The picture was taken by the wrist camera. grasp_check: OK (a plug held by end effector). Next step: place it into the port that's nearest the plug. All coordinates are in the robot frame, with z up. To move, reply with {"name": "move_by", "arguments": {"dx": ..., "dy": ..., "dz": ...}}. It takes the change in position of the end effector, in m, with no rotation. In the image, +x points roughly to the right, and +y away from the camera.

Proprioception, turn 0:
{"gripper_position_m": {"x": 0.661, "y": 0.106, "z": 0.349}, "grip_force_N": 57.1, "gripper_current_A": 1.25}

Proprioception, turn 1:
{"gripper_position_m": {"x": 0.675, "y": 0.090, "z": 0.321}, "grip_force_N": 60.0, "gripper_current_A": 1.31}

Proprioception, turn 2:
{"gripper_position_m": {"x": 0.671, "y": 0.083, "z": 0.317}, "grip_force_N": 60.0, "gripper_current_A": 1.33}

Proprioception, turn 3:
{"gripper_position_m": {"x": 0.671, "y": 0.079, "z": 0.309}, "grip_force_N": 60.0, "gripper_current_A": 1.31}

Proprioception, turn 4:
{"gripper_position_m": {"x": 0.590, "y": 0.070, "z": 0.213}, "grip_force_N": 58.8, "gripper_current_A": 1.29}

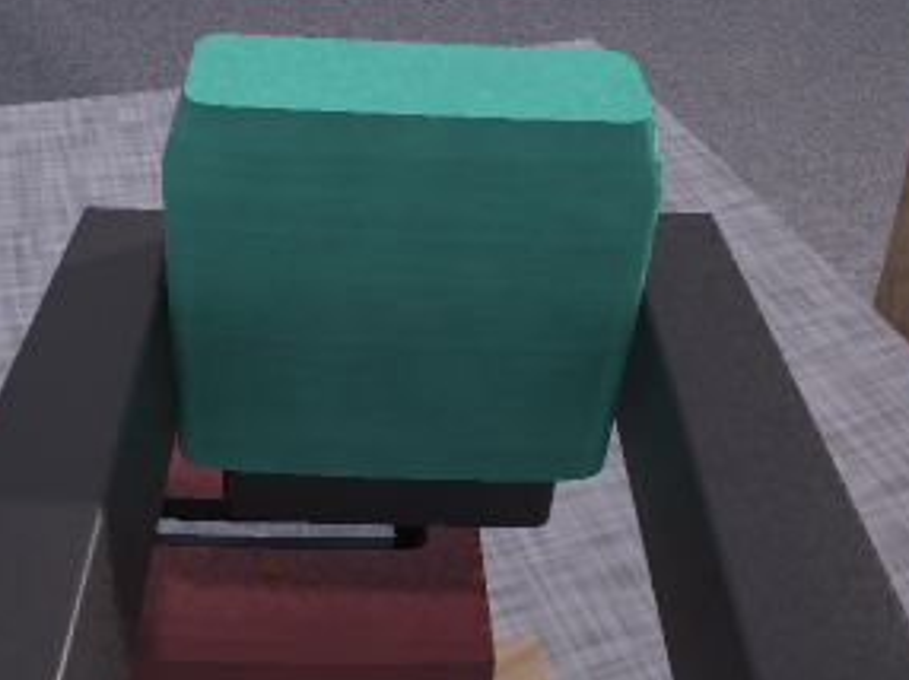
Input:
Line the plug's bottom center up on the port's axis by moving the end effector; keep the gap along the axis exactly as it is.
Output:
{"name": "move_by", "arguments": {"dx": -0.010, "dy": 0.005, "dz": 0.000}}
